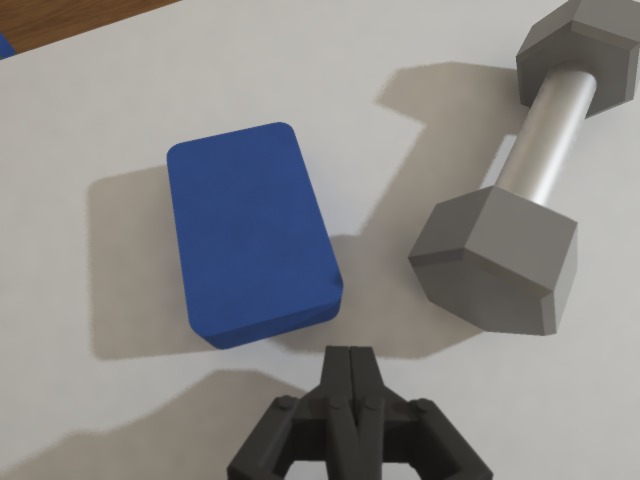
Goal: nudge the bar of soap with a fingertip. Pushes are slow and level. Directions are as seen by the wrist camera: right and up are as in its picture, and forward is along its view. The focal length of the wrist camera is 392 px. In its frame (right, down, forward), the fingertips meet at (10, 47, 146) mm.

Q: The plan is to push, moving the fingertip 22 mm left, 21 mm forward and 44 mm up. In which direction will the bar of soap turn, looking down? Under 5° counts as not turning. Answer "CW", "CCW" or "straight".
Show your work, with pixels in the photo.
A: The push goes from (348, 365) to (292, 245).
In the photo, it goes mostly up.
The center of mass is at (252, 229). Projected to the push's height, it's at (250, 223).
The push's line passes right of the center of mass.
Pushing up, right of the center of mass, turns it counterclockwise.
Answer: CCW
